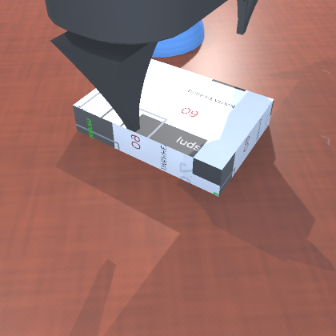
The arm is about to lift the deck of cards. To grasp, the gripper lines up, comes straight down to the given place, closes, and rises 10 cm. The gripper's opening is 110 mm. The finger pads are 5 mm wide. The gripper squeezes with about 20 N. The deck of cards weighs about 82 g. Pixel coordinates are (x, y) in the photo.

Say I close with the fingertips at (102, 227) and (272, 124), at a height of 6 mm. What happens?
It slips out as the fingers close.
